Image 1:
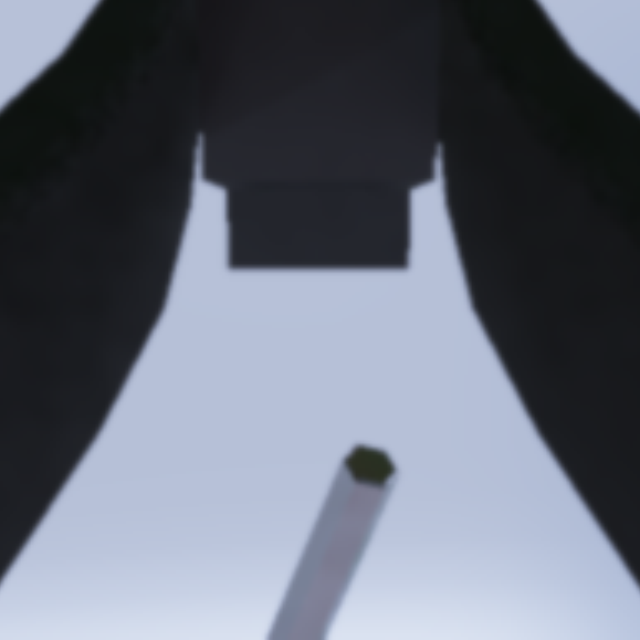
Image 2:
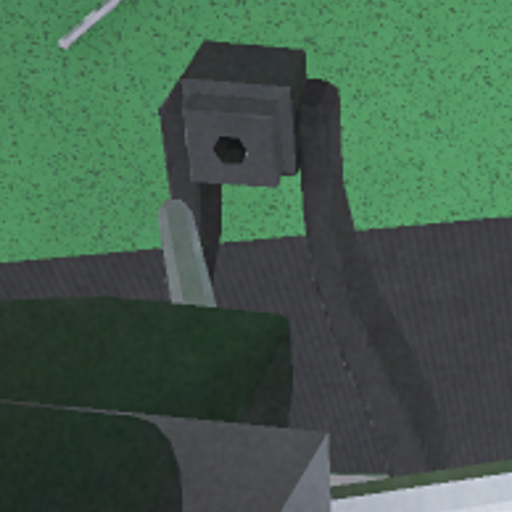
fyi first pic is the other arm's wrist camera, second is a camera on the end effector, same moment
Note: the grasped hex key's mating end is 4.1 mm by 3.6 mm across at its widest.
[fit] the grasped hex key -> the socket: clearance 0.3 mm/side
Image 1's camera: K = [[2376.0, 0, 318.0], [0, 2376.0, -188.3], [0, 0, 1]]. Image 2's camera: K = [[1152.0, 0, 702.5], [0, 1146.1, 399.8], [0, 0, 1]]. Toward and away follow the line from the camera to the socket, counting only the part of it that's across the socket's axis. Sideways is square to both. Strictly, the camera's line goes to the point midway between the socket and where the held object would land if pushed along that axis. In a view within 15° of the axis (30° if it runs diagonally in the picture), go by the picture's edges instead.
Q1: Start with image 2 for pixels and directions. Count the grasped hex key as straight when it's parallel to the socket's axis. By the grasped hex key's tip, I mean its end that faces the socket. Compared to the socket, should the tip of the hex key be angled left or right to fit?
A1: Right.

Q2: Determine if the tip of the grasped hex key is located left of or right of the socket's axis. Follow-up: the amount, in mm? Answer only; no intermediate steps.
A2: Left, 3 mm

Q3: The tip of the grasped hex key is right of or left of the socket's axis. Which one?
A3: Left

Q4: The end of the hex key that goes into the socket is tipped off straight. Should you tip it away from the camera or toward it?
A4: toward

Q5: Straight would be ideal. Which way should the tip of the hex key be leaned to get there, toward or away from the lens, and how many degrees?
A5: Toward the lens, 19°

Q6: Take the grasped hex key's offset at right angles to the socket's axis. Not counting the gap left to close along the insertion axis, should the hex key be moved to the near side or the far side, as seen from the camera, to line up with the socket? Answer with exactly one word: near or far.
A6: near

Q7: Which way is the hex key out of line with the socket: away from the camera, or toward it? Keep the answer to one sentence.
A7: It is out of line away from the camera.

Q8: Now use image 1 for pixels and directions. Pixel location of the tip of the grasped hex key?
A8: [372, 463]

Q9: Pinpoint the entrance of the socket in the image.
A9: [318, 231]

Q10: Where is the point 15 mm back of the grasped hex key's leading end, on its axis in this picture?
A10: [310, 605]

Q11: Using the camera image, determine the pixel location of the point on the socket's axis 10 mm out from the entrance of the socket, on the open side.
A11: [318, 363]

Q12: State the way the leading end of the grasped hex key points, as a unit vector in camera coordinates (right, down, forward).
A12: [0.28, -0.81, -0.51]

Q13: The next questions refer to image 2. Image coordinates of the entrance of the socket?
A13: [230, 150]

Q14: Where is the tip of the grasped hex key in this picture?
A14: [174, 212]

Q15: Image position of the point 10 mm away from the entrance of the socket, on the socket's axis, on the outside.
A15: [215, 182]

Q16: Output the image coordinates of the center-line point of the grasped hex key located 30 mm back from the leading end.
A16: [190, 286]

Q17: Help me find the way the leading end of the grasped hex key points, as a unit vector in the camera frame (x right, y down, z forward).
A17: [-0.43, -0.40, 0.81]

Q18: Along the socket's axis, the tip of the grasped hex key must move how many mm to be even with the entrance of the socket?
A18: 17 mm

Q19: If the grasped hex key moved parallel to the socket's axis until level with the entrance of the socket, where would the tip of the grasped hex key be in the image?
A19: [203, 155]

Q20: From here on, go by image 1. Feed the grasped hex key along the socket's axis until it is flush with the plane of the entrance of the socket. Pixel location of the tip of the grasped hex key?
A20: [374, 239]

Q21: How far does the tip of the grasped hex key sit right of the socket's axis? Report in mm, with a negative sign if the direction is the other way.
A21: 4

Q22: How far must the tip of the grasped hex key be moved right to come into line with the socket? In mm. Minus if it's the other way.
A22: -4
